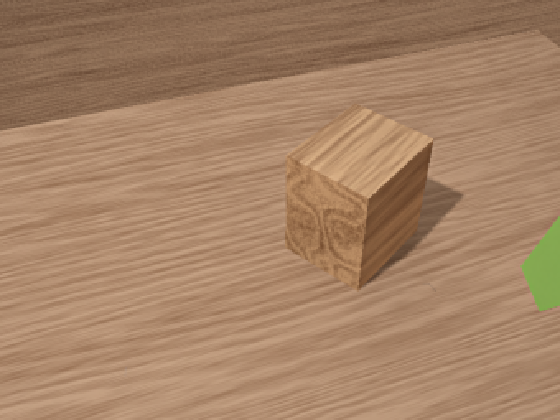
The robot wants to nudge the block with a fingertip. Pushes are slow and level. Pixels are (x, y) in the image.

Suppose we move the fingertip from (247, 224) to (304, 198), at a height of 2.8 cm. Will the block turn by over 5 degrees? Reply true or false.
true
